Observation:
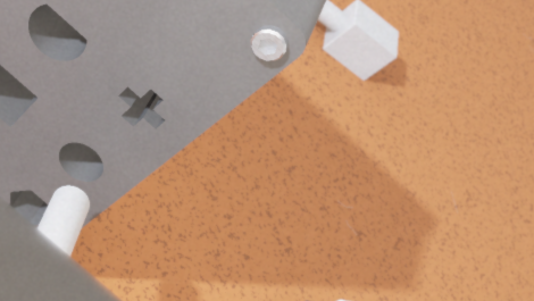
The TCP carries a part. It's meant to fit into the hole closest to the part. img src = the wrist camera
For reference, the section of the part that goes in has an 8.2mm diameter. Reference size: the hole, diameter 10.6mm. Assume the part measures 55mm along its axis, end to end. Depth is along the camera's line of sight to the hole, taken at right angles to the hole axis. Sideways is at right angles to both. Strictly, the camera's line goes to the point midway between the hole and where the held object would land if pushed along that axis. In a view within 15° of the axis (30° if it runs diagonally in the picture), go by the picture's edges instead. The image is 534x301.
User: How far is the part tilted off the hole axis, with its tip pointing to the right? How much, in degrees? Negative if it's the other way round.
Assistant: -5
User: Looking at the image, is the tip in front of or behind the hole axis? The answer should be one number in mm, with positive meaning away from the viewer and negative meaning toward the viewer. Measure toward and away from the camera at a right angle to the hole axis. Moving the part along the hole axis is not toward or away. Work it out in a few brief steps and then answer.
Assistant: Tip at (70, 202), hole at (80, 162)
Gap along the axis ≈ 10.6 mm
Pushed straight in, it lands at (90, 172)
Its miss has a component of 3.6 px away from the viewer
Scale that way ≈ 3.24 px/mm
Offset = 3.6 / 3.24 = 1.1 mm
=> 1.1
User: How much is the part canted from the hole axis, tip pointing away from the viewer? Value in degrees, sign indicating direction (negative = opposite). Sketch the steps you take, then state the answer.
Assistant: If it were straight, the part would be seen about 47° from end-on
It's seen about 34° from end-on
Its back end leans 47 - 34 = 13° toward the viewer, so its tip points away from the viewer
=> 13
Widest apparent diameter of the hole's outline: 48 px
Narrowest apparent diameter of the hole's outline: 34 px
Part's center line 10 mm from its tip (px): (59, 228)
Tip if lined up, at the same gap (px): (61, 192)
